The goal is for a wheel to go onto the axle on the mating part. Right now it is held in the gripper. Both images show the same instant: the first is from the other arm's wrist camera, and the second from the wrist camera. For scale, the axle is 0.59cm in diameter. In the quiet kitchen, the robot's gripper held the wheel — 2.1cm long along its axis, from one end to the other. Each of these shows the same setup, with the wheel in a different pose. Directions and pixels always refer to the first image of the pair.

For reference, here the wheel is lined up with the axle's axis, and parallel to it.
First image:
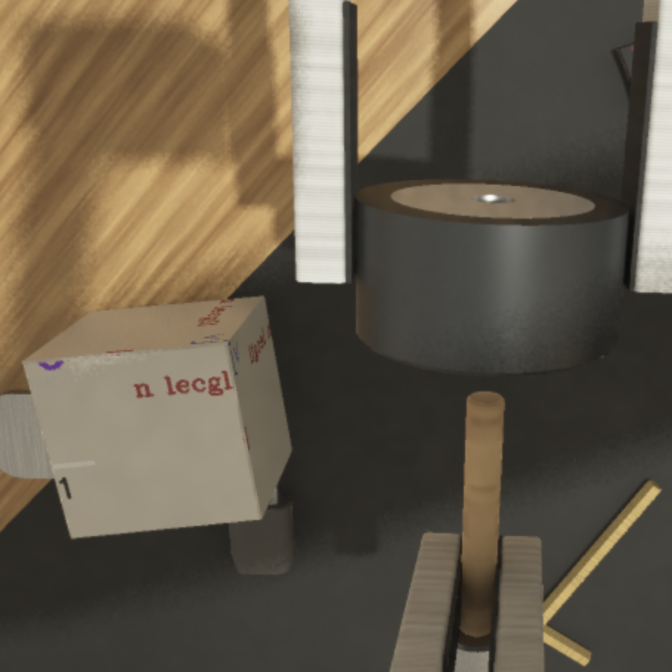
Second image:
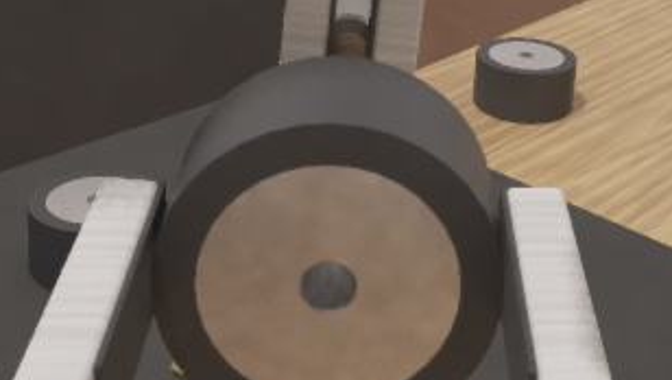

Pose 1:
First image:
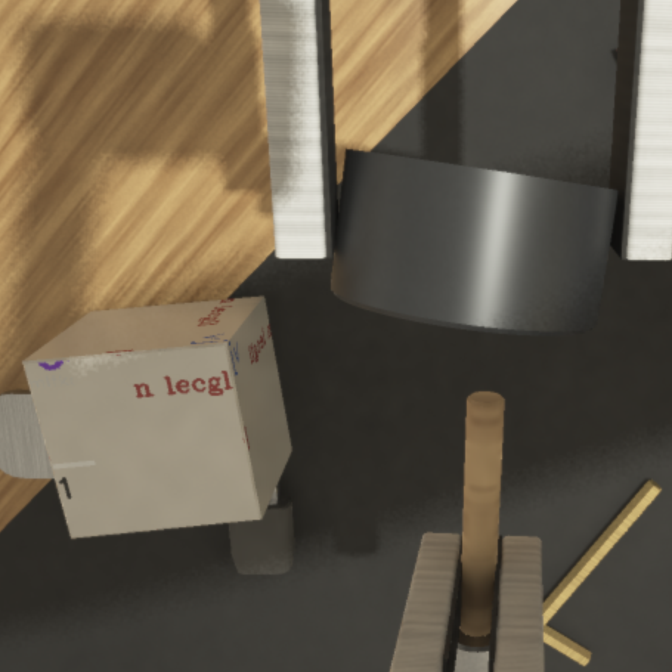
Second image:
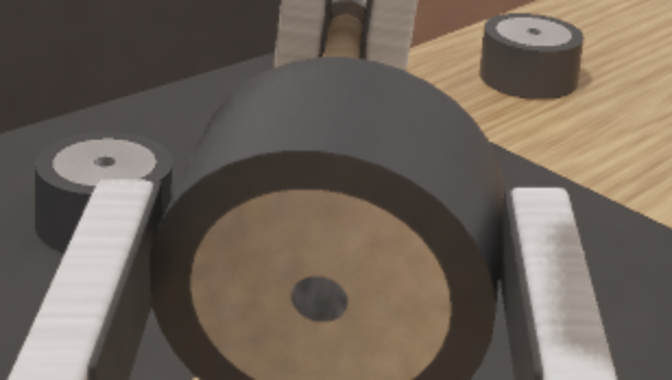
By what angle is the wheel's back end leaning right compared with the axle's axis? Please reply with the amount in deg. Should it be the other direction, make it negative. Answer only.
6
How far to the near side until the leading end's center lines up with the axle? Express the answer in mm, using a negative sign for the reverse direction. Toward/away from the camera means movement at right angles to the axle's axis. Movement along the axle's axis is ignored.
-1.6
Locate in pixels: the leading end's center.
(465, 308)
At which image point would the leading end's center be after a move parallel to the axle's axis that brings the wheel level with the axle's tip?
(462, 400)

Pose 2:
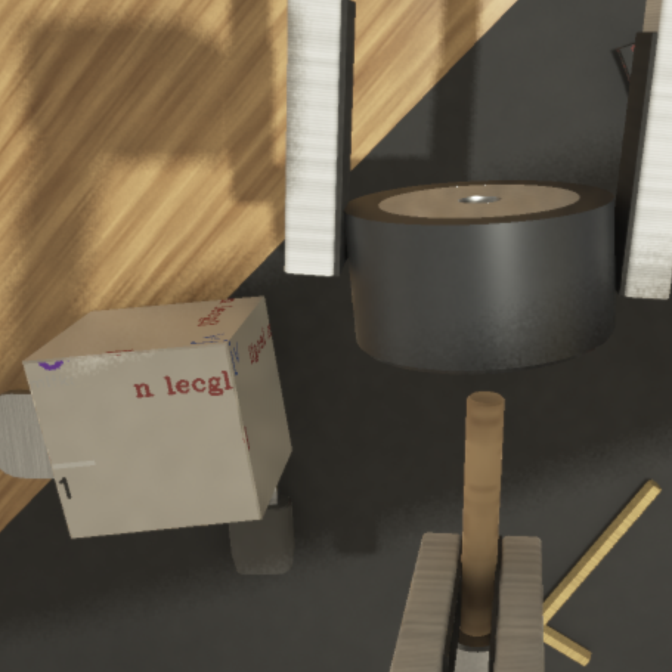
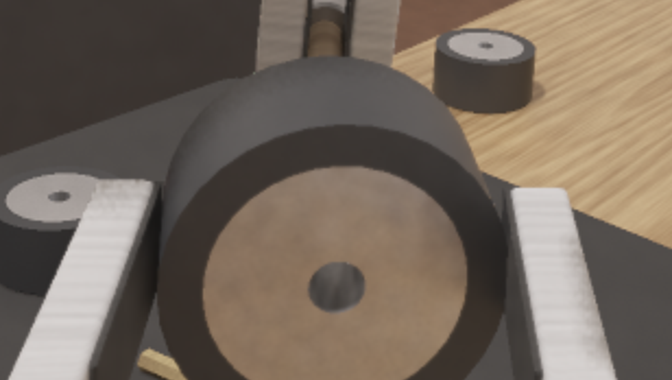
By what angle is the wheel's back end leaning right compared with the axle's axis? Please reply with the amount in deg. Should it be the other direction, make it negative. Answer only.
-5
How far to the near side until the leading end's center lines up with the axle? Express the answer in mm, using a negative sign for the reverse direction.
1.9
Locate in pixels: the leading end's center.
(486, 332)
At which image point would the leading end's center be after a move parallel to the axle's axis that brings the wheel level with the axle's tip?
(484, 392)

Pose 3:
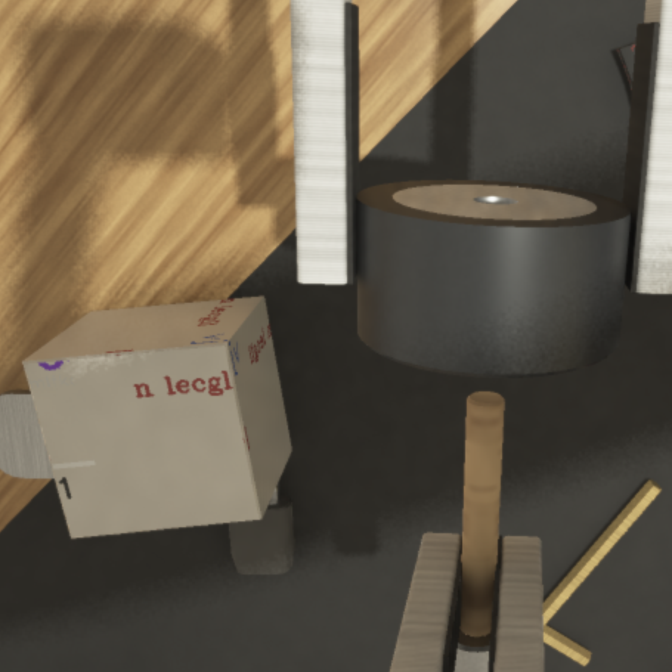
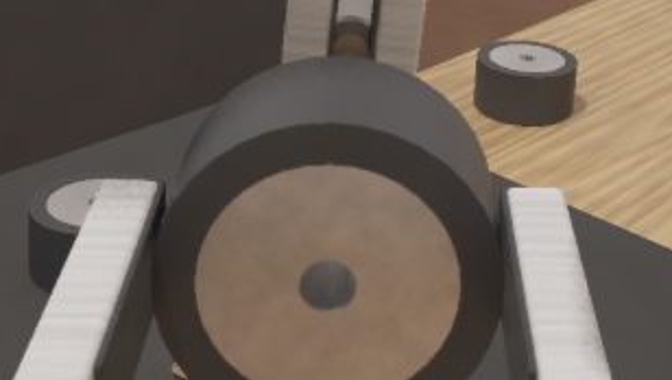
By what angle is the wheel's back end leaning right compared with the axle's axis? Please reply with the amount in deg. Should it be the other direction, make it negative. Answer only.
0
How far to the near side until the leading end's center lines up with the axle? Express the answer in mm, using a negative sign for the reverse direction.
-0.1
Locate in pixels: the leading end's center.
(489, 334)
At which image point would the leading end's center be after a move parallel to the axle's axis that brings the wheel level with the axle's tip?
(486, 397)

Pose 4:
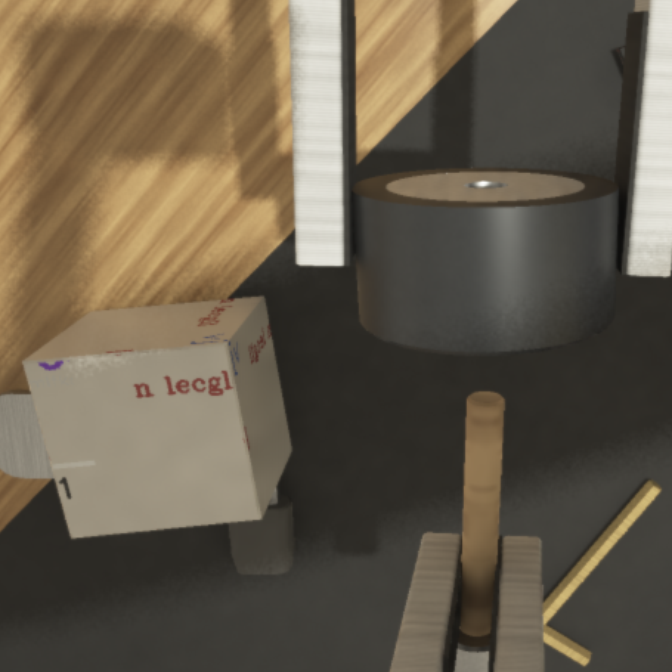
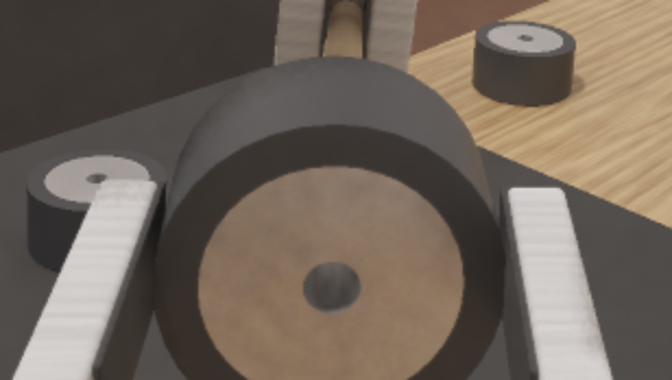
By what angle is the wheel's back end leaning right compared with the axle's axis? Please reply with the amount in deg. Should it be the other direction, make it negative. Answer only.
-3
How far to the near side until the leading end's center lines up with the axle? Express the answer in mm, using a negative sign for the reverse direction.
4.5
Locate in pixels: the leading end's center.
(488, 316)
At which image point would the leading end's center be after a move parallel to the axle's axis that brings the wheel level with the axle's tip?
(485, 386)

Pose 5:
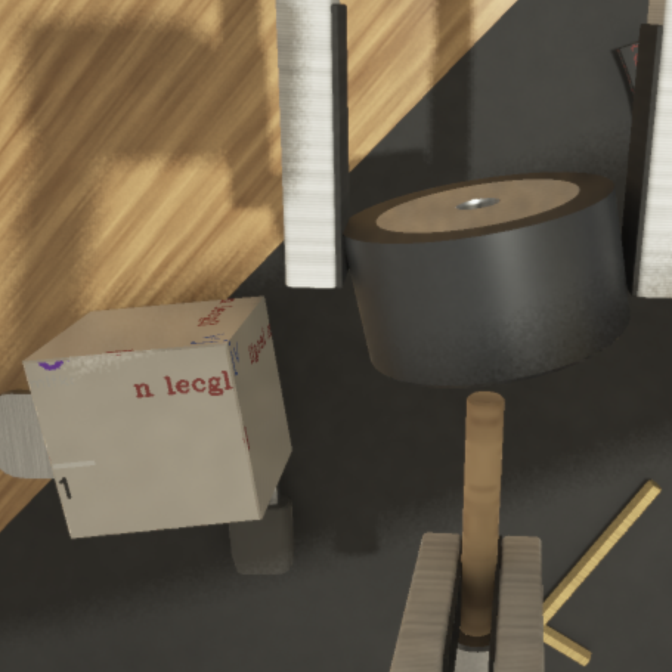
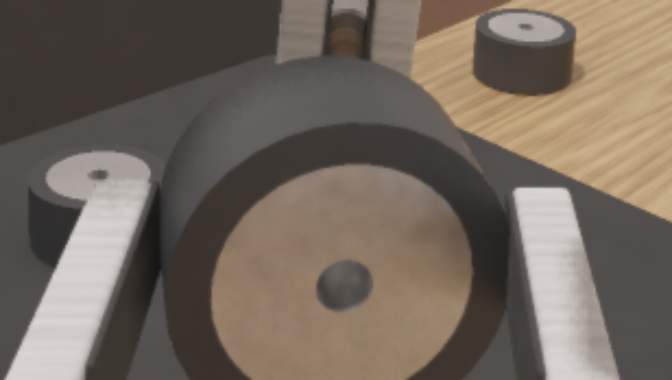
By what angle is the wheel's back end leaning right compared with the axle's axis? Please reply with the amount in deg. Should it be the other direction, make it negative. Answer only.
-12
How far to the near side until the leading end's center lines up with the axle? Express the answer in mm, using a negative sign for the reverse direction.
-0.6
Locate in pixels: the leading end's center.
(501, 335)
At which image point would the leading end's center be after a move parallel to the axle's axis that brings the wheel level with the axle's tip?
(498, 398)
